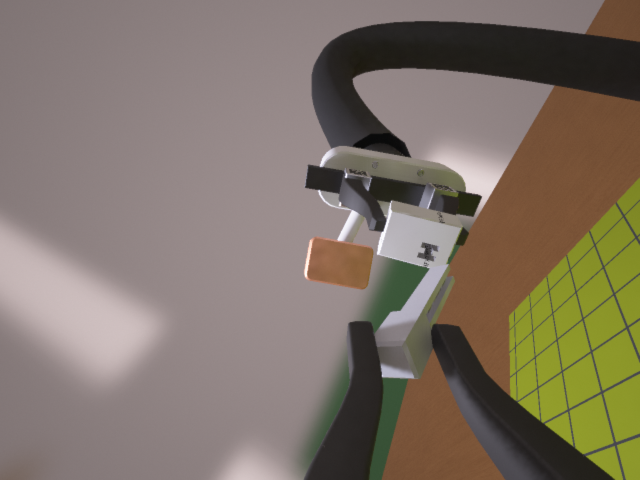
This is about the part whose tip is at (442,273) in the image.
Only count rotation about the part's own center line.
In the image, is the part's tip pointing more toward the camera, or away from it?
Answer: away
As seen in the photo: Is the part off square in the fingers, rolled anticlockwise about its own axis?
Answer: yes
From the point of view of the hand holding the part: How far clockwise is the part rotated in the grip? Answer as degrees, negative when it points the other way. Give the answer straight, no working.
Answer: -29
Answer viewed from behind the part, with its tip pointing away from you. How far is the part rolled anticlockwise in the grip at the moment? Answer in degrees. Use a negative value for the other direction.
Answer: 29
